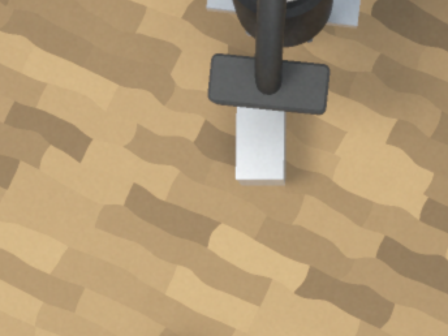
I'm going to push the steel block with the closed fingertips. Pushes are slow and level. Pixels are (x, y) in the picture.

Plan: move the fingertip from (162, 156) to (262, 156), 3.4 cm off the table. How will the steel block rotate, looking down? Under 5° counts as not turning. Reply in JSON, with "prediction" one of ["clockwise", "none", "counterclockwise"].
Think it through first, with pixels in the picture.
In the picture, it goes mostly right.
The center of mass is at (262, 130).
The push's line passes below the center of mass.
Pushing right, below the center of mass, turns it counterclockwise.
Answer: {"prediction": "counterclockwise"}
